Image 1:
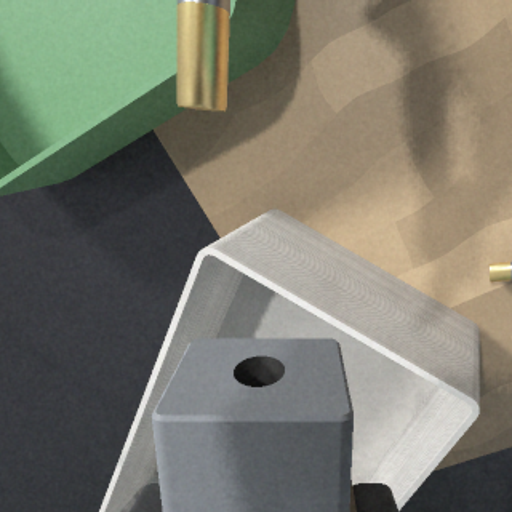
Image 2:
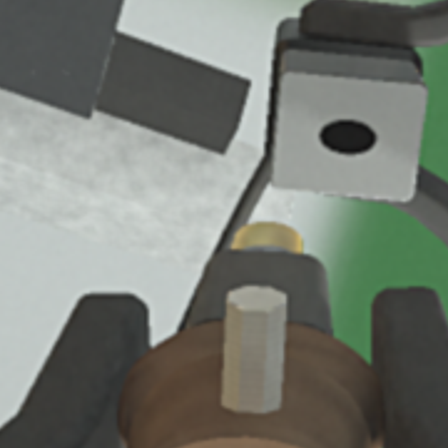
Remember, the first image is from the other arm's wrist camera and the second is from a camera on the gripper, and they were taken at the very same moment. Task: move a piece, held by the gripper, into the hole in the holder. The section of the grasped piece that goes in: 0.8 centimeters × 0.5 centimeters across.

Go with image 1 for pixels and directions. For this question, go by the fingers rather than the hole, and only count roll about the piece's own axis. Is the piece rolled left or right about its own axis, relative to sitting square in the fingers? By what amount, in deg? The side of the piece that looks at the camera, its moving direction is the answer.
Left, 4°

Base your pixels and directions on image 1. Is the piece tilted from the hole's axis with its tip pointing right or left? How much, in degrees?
Left, 5°

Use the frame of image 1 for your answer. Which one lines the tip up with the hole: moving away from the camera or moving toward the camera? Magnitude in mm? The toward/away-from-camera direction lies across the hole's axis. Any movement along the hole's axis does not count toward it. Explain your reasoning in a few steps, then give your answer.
Image 1: tip at (201, 108), hole at (259, 370)
Image 2: tip at (268, 241), hole at (348, 137)
Let g be the gap along the axis, d the offset away from image 1's camera, and s the offset to the right in image 1
s ≈ -4.6 mm
In image 1 it looks 27.0 mm out along the axis: 0.92 g + 0.39 d + 0.02 s = 27.0
In image 2 it looks -11.1 mm across the axis (right is positive): -0.99 d + 0.16 s = -11.1
Solving: g = 25.0 mm, d = 10.5 mm
Answer: Toward, 10.5 mm

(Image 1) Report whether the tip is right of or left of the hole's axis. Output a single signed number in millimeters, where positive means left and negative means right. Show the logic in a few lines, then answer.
Tip at (201, 108), hole at (259, 370)
Gap along the axis ≈ 25.0 mm
Pushed straight in, it lands at (216, 338)
Its miss has a component of 41.5 px left
Scale that way ≈ 8.97 px/mm
Offset = 41.5 / 8.97 = 4.6 mm
Answer: 4.6
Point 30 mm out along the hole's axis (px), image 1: (249, 35)
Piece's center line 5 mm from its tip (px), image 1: (202, 53)
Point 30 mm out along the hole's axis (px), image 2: (362, 218)
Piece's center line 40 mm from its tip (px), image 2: (252, 429)
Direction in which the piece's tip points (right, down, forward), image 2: [-0.02, -0.18, 0.98]
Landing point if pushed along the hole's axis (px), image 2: (275, 169)

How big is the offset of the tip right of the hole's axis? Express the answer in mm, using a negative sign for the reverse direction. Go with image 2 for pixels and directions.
-10.6

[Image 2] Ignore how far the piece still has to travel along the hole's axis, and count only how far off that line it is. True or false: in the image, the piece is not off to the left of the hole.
False

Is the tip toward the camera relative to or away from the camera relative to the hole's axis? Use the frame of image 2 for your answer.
Away

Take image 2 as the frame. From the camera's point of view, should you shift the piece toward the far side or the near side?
The near side
